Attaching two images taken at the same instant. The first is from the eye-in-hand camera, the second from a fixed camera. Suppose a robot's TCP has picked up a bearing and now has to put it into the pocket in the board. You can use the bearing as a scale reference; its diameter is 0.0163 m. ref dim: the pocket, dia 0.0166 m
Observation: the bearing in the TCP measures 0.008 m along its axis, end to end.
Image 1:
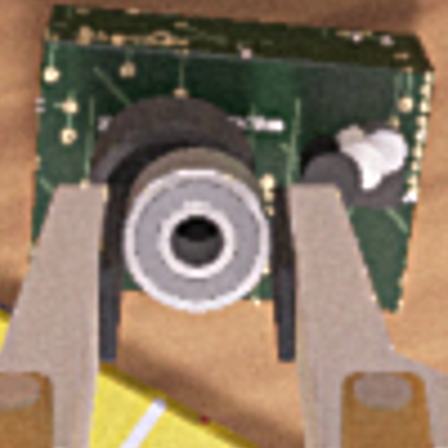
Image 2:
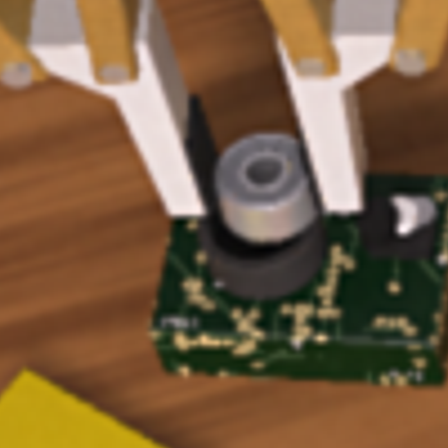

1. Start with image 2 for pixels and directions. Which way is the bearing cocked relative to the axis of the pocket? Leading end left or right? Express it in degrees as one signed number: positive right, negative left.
-2
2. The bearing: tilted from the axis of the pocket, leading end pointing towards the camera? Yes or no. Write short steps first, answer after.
If it were straight, the bearing would be seen about 35° from end-on
It's seen about 41° from end-on
Its rear end leans 41 - 35 = 6° away from the camera, so its leading end points towards the camera
So: Yes
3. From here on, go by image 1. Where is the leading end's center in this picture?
(197,216)
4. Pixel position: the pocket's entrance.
(171,205)
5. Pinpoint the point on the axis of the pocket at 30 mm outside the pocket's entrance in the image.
(165,346)
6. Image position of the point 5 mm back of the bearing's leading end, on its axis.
(197,232)
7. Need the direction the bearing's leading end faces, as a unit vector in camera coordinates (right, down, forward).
[0.00, -0.17, 0.99]
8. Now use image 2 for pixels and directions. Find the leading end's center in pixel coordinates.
(271,201)
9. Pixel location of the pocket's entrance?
(257,217)
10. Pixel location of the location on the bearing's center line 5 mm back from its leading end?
(267,181)
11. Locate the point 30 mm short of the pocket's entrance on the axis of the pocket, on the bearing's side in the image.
(223,112)
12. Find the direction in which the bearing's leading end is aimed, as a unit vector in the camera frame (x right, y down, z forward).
[0.08, 0.61, 0.79]
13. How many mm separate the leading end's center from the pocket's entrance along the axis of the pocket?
3.8 mm
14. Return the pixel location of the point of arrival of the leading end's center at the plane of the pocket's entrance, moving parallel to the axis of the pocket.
(275,214)
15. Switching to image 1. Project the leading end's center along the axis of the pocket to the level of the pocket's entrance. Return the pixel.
(197,201)
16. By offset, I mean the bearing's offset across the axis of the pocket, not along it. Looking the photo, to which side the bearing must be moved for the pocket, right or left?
Left
